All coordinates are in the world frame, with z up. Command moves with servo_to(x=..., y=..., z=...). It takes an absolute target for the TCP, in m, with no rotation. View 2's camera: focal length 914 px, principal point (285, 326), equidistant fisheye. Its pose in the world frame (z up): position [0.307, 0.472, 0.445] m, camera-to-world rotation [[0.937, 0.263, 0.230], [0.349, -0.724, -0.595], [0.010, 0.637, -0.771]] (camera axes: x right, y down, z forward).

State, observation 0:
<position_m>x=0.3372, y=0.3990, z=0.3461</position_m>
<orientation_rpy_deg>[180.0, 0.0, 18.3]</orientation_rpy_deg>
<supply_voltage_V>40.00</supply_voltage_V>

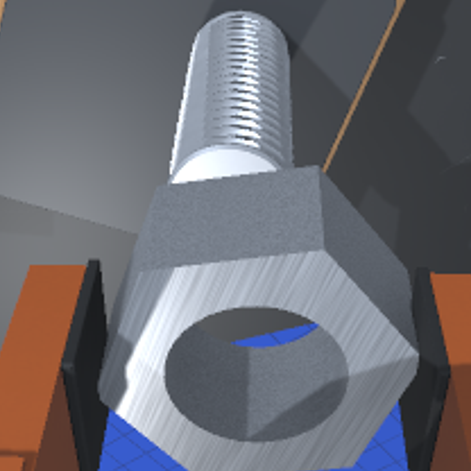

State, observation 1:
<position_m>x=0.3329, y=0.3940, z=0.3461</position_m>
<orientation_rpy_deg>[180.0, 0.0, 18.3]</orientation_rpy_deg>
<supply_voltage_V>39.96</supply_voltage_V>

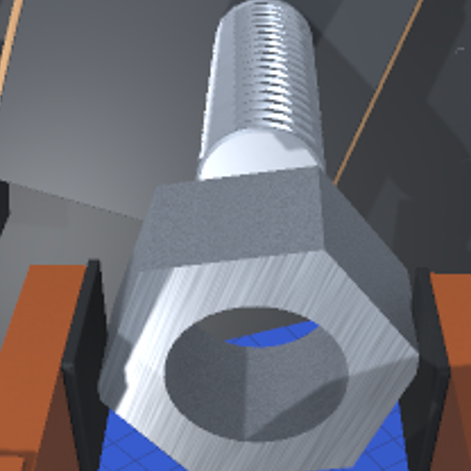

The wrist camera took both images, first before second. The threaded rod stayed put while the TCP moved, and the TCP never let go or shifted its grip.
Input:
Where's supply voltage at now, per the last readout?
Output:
39.96 V

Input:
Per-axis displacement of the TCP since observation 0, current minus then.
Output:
x=-0.0043, y=-0.0050, z=0.0000

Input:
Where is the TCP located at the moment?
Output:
x=0.3329, y=0.3940, z=0.3461
